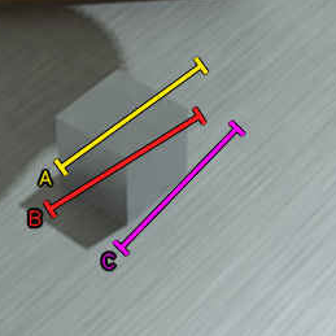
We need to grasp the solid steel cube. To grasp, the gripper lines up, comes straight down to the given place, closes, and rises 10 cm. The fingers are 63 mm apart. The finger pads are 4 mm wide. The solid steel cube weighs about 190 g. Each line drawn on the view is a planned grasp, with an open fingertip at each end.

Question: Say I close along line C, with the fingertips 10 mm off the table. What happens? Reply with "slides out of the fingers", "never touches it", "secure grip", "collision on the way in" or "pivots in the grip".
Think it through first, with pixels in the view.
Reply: Open fingertips: [121, 247] and [236, 128]
Way in: clear.
Between the pads: nothing. They close 5 mm to the side of it.
Answer: never touches it
